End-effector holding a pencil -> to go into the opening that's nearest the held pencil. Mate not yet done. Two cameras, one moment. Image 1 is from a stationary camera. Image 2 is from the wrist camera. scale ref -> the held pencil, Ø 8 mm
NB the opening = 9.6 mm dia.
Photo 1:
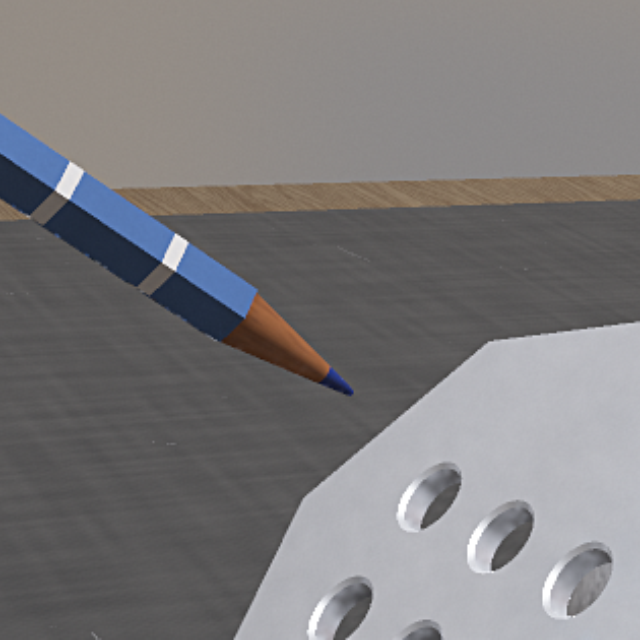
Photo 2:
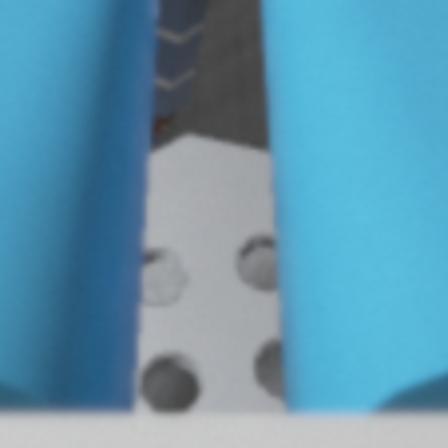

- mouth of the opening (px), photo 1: [577, 580]
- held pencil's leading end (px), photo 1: [351, 393]
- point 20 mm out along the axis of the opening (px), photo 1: [476, 495]
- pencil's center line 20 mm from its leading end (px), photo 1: [212, 299]
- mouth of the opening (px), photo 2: [158, 276]
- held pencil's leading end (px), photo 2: [153, 140]
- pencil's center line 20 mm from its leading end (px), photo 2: [163, 83]
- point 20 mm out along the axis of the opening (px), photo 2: [155, 218]
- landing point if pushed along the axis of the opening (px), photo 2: [159, 273]
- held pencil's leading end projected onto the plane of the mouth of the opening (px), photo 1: [578, 583]
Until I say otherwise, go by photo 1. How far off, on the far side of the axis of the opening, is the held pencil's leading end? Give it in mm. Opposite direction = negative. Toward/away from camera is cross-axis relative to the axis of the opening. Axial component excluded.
-0.6
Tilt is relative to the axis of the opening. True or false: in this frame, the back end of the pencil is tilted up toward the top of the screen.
False
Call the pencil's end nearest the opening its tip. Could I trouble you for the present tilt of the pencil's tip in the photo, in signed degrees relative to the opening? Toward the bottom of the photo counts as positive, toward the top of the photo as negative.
-5°
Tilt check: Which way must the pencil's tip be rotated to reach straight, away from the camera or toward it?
The tip must be rotated 8° away from the camera.
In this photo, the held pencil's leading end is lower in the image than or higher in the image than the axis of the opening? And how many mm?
0.3 mm lower
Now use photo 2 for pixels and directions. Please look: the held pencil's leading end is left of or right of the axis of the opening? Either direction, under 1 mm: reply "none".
none
